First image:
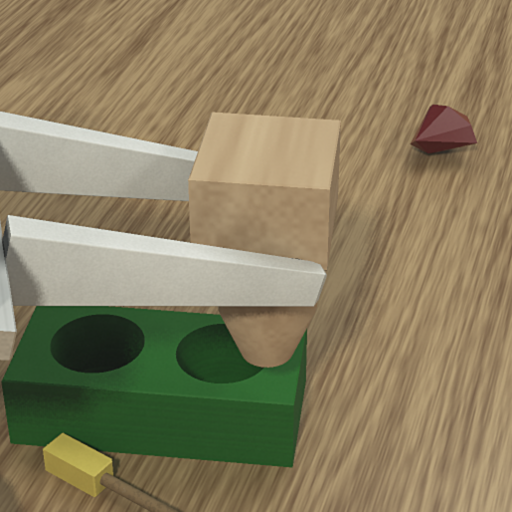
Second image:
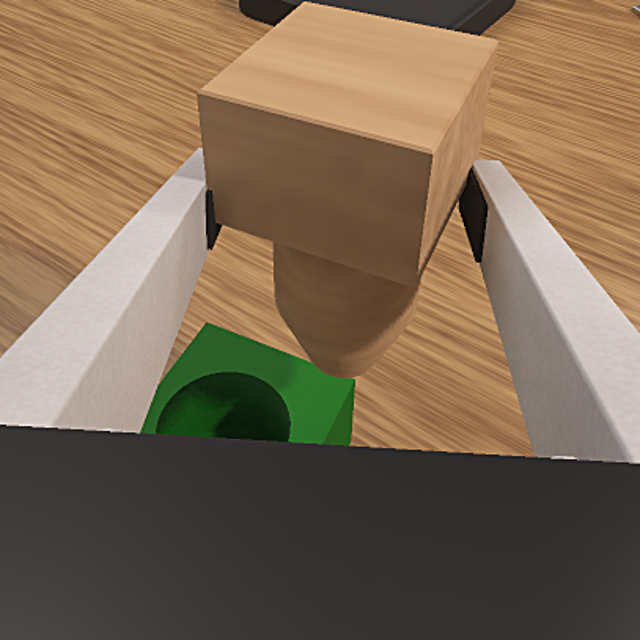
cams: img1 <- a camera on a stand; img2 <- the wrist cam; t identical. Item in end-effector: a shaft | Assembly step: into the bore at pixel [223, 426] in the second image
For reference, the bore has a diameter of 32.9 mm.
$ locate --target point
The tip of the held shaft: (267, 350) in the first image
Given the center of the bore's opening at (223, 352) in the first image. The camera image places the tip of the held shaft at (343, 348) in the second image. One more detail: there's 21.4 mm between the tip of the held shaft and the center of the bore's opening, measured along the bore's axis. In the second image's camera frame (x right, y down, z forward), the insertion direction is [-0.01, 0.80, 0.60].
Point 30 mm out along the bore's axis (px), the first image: (221, 282)
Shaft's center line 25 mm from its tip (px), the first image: (267, 287)
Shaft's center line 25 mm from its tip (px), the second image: (347, 272)
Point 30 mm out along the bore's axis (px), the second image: (214, 346)
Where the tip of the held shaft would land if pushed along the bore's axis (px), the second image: (340, 403)
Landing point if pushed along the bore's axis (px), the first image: (267, 401)

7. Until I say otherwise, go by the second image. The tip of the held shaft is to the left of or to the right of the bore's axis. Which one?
Right

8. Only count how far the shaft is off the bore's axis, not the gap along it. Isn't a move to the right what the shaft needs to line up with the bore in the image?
No

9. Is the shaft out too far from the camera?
Yes

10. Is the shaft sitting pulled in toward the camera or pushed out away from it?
Pushed out away from the camera, 5 mm.

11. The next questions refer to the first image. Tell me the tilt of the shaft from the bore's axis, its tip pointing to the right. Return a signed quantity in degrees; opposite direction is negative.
0
